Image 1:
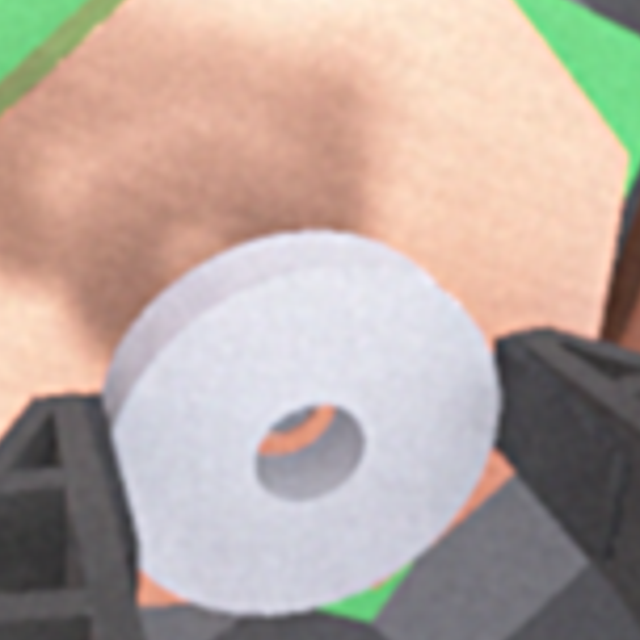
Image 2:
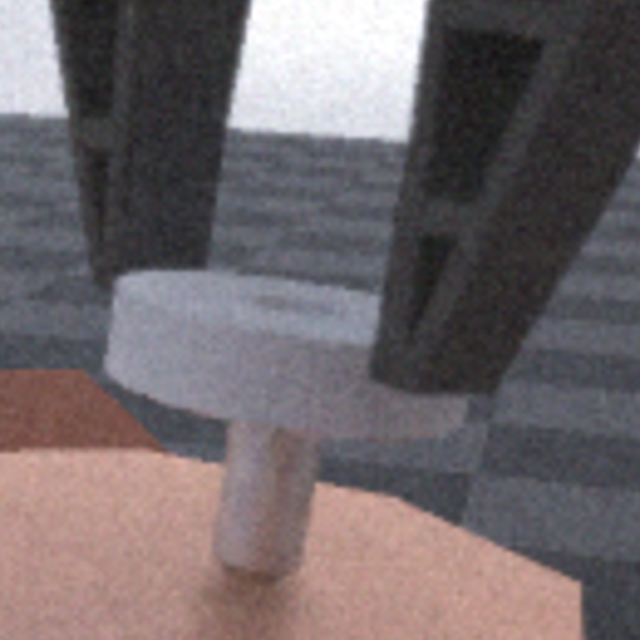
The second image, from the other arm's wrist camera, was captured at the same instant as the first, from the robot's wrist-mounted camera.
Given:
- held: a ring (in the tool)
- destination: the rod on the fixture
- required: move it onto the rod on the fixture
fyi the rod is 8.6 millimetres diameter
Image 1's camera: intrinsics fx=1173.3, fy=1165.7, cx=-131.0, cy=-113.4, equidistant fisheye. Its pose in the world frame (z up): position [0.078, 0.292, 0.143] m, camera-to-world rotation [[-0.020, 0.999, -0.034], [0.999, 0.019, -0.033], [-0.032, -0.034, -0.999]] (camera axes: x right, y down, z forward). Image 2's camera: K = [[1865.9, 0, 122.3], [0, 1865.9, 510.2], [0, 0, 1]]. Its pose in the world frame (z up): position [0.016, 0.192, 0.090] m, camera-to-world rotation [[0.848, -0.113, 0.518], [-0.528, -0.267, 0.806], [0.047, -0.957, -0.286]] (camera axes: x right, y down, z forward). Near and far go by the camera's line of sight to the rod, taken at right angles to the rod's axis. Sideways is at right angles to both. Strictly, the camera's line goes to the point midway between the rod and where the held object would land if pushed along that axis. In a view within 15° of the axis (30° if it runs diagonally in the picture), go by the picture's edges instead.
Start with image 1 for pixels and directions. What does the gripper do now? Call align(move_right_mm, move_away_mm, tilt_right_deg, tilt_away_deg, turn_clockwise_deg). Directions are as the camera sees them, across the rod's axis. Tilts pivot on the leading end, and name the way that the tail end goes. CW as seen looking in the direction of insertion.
align(0.1, 0.0, 0, 0, 0)

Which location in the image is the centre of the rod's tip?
(283, 404)

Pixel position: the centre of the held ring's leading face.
(284, 408)

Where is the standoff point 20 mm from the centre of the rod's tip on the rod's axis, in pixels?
(352, 527)

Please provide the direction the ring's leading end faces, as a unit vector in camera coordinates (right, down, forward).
[0.06, -0.05, 1.00]

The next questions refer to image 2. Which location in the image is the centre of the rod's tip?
(281, 400)

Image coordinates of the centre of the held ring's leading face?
(283, 393)

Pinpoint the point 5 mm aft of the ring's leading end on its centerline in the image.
(292, 339)

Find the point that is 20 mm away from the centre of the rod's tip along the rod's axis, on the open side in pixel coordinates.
(316, 181)

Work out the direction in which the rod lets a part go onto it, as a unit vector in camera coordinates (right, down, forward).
[-0.13, 0.95, 0.27]

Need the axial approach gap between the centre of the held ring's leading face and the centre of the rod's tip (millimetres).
1 mm

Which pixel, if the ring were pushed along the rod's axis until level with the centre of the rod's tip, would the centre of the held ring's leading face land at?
(282, 400)

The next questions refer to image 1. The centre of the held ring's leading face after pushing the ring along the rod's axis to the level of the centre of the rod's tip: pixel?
(282, 404)
